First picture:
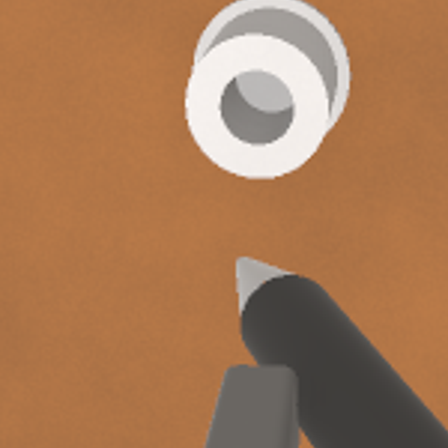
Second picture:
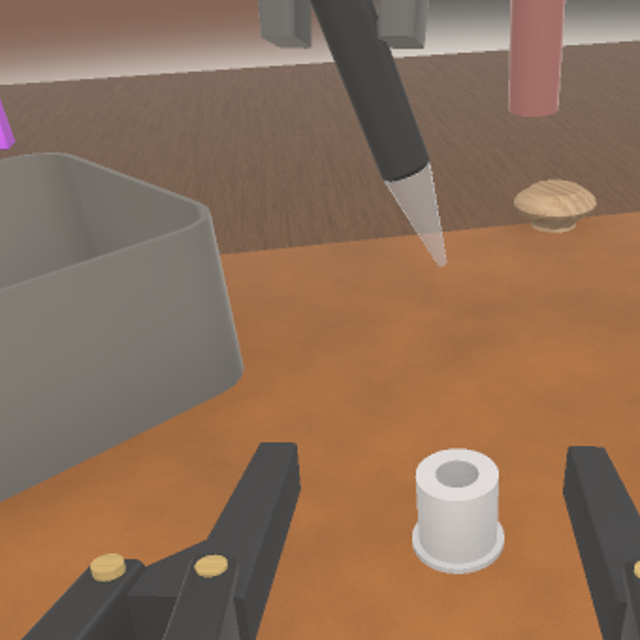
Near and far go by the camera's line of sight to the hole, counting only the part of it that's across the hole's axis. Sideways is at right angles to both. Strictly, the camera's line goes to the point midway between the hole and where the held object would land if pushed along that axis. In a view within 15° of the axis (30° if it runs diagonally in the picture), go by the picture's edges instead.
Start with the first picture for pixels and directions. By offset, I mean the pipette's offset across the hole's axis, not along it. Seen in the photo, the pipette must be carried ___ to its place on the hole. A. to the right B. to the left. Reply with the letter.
B

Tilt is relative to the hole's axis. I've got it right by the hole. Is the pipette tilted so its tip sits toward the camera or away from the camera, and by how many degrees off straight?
Tip away from the camera, 9°

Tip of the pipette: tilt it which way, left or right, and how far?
17° to the right

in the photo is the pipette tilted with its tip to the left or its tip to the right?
left

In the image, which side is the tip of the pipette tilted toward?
Left

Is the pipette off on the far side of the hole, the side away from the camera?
Yes

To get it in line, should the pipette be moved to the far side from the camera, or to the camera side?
To the camera side, 5 mm.

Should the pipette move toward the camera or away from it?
toward
